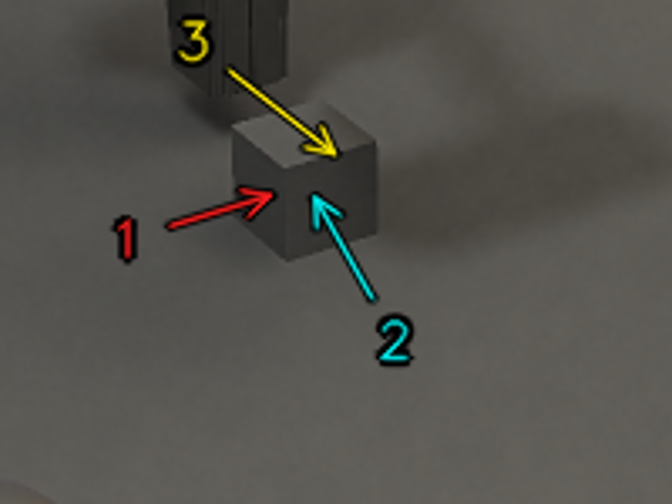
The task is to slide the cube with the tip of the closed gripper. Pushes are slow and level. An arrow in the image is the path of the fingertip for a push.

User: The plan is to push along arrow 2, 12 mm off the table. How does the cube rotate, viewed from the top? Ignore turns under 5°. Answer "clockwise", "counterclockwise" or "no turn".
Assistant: no turn
